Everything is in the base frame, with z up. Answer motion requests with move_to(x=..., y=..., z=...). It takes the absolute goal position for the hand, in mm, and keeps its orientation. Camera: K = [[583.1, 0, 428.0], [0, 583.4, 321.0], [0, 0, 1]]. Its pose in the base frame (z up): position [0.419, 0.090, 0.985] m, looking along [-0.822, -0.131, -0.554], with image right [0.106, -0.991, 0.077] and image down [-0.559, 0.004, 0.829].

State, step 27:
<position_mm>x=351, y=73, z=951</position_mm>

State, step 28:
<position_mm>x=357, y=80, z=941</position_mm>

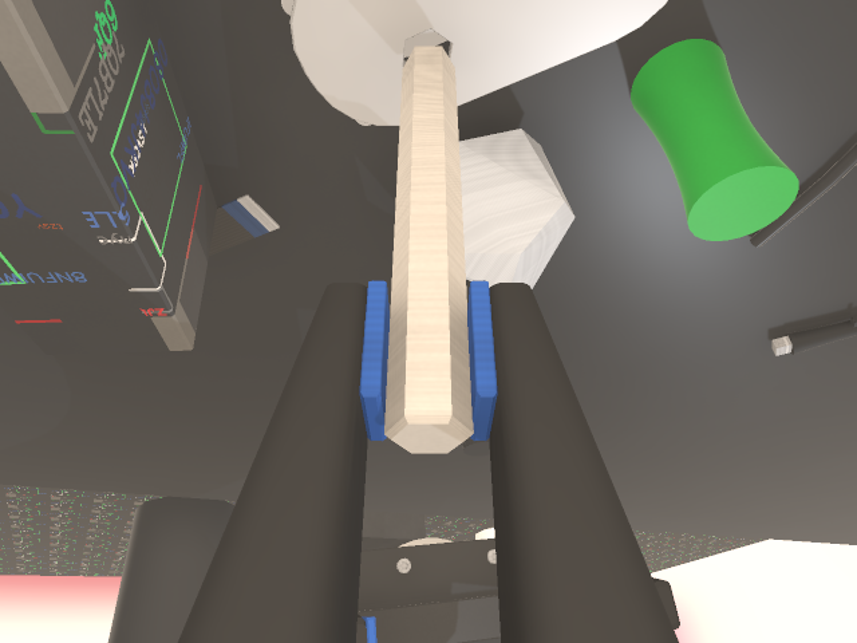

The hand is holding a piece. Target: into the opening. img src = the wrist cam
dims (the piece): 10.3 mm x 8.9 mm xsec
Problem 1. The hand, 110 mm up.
move_to(x=357, y=80, z=1051)

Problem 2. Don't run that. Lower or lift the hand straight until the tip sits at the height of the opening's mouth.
move_to(x=357, y=80, z=937)

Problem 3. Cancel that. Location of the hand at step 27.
x=351, y=73, z=951
